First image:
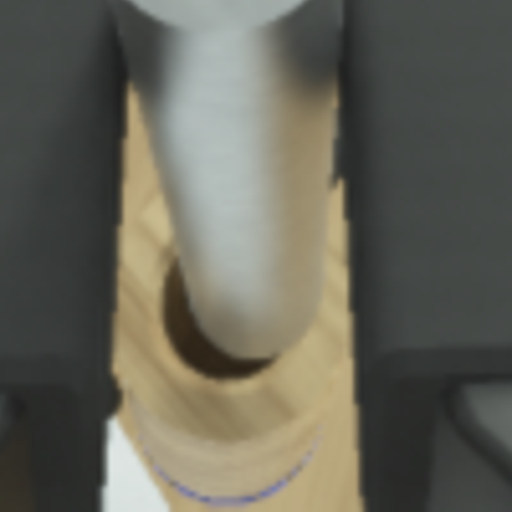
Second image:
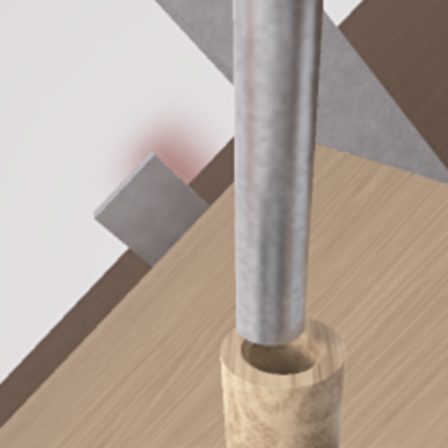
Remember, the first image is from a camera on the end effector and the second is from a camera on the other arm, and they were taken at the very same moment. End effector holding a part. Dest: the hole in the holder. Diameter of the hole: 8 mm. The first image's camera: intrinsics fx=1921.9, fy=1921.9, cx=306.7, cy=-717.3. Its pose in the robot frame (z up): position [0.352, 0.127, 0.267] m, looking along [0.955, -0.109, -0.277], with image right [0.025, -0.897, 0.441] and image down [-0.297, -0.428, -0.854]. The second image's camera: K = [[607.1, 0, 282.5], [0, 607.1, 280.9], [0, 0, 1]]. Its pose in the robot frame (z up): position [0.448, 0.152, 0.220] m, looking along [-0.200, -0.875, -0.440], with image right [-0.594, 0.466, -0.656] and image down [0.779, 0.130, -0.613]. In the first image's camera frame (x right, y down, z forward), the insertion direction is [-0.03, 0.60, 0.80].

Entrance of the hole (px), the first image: (229, 300)
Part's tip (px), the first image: (256, 282)
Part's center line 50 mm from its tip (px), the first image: (233, 38)
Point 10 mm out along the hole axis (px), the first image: (229, 265)
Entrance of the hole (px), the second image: (283, 348)
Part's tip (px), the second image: (270, 325)
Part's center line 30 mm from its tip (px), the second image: (277, 36)
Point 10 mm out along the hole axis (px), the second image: (283, 269)
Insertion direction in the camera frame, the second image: [0.00, 0.87, 0.49]
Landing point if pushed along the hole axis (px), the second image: (270, 344)
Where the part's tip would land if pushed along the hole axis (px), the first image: (255, 291)
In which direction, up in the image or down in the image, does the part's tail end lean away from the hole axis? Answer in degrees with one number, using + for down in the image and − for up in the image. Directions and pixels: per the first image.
1
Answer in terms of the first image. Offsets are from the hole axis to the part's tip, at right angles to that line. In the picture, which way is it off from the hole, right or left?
right
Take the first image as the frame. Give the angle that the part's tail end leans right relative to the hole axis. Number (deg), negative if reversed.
-1
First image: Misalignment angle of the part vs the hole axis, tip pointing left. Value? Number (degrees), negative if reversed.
-1
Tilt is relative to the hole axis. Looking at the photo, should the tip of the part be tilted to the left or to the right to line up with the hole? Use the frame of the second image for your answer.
To the right.
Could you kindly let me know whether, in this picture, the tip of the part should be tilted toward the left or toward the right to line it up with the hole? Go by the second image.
The tip should be tilted toward the right.
